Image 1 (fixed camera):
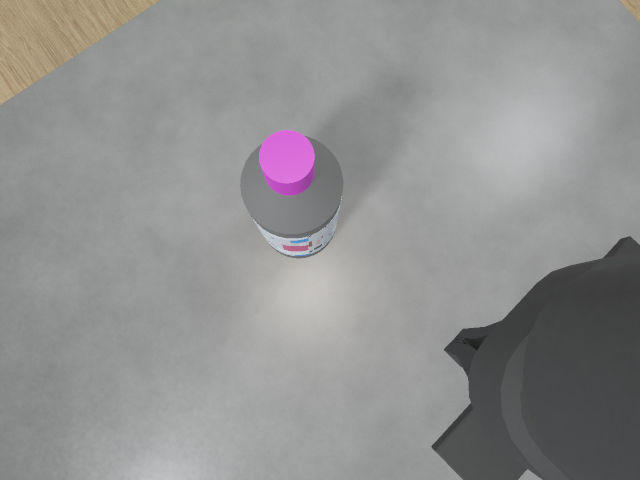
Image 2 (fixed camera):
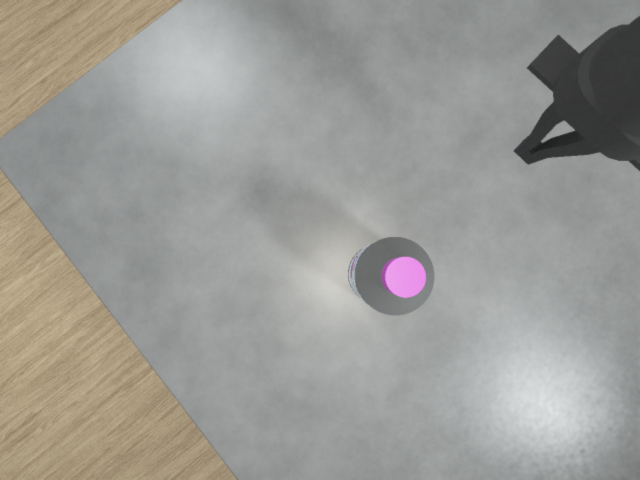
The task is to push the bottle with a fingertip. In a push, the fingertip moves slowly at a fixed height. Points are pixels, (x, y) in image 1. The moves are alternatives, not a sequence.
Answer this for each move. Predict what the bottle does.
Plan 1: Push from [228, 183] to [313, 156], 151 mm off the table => It starts to tip over.
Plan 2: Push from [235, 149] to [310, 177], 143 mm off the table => It starts to tip over.
